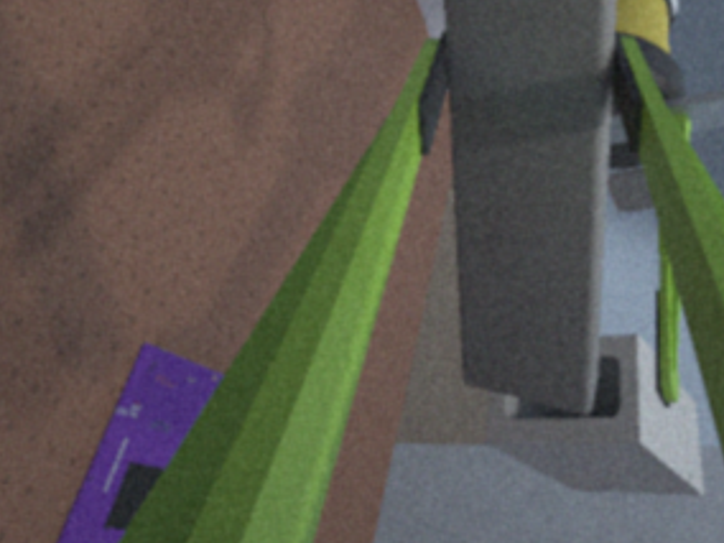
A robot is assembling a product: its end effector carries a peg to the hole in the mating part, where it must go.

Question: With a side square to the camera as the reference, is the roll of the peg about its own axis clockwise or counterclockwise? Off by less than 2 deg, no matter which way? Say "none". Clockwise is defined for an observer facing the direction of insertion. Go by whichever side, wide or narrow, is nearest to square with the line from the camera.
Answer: clockwise
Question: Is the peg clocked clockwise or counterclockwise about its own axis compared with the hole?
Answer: clockwise
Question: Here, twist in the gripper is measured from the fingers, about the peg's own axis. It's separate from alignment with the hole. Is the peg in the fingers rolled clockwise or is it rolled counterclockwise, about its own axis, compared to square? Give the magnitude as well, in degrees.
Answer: 15 deg clockwise
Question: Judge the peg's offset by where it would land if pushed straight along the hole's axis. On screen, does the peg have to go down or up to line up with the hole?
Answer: Up
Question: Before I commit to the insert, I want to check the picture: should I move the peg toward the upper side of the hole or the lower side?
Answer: Move it toward the upper side in the picture.
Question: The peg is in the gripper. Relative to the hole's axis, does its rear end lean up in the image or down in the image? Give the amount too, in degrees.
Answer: 22 deg up
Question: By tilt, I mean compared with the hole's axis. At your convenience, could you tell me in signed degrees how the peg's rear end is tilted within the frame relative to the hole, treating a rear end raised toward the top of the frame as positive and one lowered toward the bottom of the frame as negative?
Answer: +22°
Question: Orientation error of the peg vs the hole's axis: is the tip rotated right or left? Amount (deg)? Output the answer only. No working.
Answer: 21 deg left
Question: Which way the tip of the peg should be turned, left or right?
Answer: It should be turned to the right.
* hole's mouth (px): (561, 386)
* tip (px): (530, 375)
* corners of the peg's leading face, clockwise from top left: (478, 338), (599, 366), (590, 416), (459, 383)
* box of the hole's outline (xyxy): [503, 354, 621, 419]
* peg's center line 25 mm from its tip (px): (530, 307)
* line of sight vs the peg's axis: 38 deg
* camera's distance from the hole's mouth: 22.8 cm
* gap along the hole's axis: 27 mm
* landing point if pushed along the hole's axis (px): (564, 401)
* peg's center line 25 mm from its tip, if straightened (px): (492, 345)
